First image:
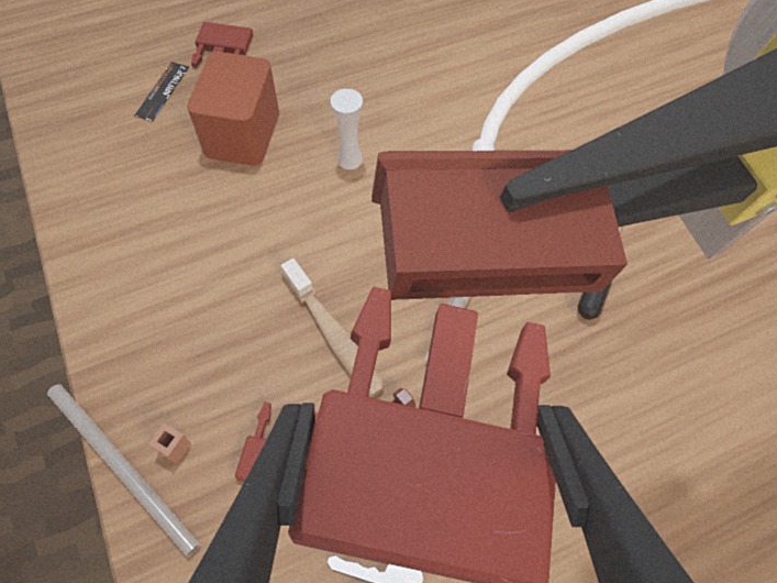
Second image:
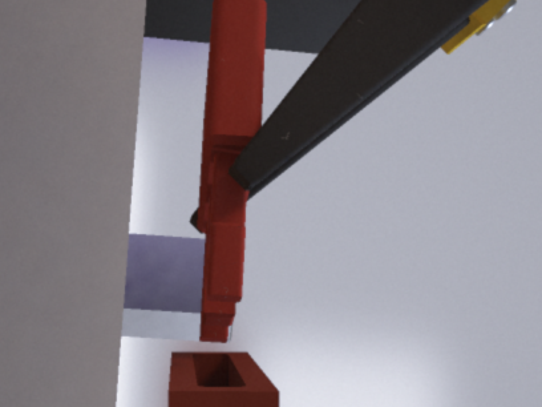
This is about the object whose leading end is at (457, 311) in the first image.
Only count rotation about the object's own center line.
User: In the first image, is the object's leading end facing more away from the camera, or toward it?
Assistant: away

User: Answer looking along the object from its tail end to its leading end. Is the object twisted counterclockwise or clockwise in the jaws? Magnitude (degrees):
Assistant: 6.8° clockwise

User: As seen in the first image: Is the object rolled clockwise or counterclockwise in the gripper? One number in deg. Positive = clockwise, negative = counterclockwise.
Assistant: +6.8

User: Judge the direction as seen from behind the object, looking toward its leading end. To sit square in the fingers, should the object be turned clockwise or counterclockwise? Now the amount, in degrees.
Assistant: 6.8° counterclockwise
